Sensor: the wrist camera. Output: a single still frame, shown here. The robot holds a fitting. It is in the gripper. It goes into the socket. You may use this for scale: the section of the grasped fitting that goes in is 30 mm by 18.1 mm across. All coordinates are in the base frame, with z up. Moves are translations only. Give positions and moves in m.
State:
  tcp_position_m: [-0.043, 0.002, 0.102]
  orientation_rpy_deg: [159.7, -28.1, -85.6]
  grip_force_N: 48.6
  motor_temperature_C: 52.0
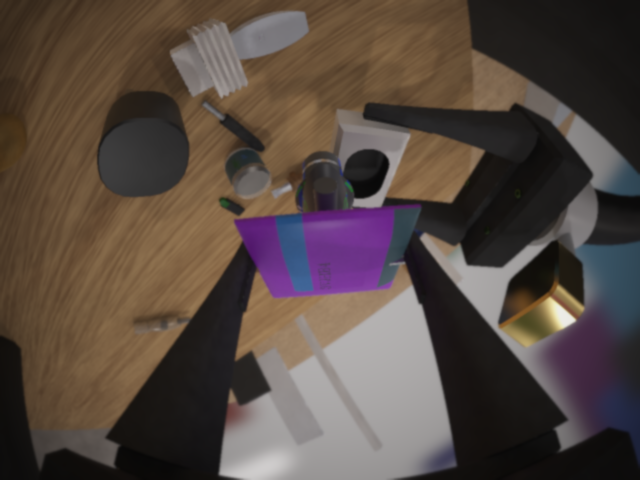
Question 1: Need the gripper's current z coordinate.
0.102
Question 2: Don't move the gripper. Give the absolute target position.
[-0.043, 0.002, 0.102]
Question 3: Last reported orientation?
[159.7, -28.1, -85.6]
